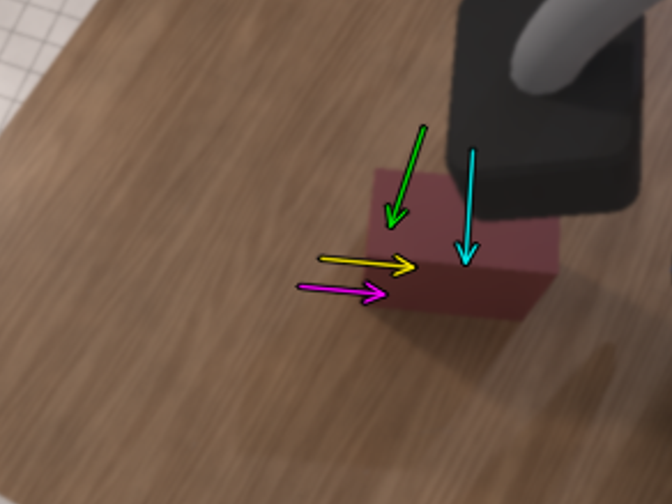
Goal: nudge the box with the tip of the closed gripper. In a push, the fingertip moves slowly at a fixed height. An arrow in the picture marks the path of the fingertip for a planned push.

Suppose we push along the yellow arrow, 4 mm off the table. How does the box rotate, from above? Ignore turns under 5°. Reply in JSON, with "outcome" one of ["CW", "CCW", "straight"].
{"outcome": "straight"}

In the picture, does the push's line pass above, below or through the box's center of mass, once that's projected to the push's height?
Through it

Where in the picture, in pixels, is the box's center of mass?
(453, 249)

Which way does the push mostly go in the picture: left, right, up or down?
right
